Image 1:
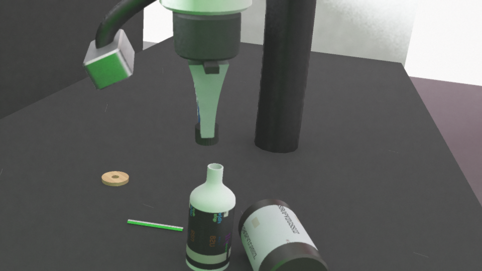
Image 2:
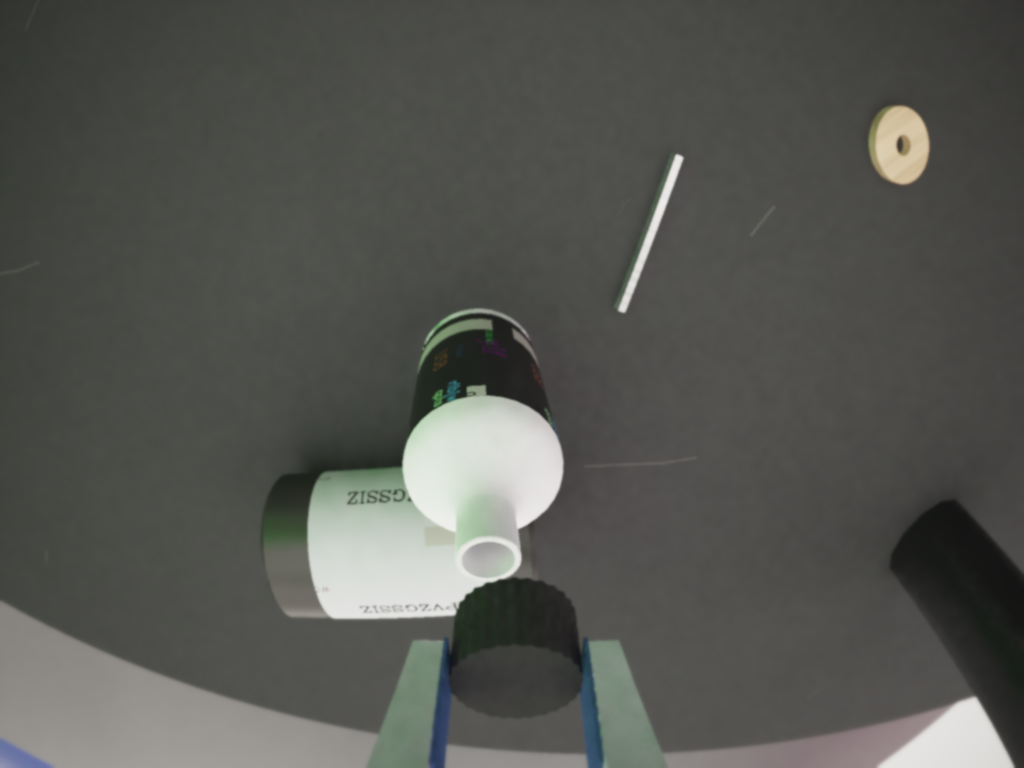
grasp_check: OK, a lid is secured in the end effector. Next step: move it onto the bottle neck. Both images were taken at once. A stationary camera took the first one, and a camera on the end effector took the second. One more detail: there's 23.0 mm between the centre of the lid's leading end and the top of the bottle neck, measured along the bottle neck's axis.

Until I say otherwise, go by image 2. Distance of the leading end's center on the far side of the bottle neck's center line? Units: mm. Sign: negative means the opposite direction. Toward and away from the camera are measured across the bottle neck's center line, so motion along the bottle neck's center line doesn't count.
-9

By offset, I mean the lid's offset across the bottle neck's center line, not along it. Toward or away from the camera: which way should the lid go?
Away from the camera

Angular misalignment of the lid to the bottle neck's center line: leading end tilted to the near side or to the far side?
far side

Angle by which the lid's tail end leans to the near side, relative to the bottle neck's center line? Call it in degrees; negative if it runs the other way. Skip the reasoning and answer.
5

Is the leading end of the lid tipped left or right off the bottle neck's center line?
right

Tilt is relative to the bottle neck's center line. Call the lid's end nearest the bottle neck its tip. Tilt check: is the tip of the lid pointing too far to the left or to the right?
right
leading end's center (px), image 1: (207, 140)
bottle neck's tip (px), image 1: (215, 166)
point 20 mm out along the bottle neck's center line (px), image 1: (217, 145)
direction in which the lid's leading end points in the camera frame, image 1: [-0.03, 0.90, 0.44]
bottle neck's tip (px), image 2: (488, 560)
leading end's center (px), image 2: (515, 619)
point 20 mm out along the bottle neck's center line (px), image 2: (493, 636)
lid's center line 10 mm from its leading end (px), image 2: (515, 665)
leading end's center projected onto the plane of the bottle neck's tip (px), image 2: (506, 529)
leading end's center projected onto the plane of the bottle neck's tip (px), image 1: (205, 164)
